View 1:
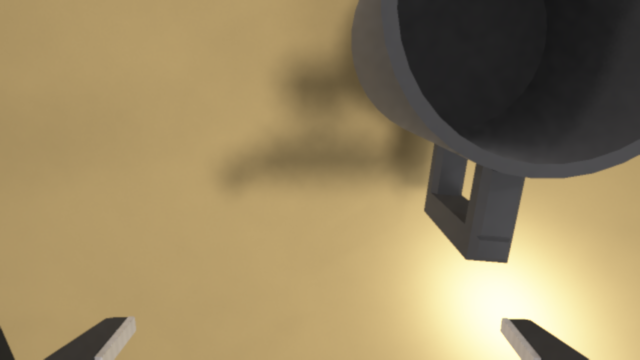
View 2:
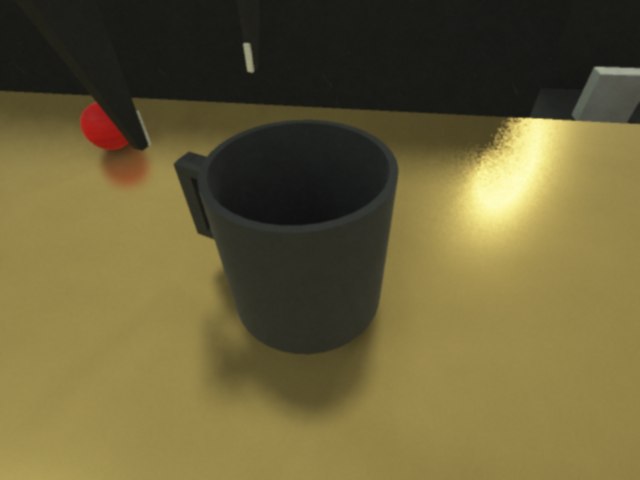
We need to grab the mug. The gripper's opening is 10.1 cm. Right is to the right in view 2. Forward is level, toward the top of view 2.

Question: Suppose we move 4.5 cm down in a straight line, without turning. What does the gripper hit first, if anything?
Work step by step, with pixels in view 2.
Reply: Path of the gripper's tip: [207, 102] to [223, 167]
Height above the table: 7.3 cm to 2.8 cm
Nothing is in the way.
Answer: Nothing
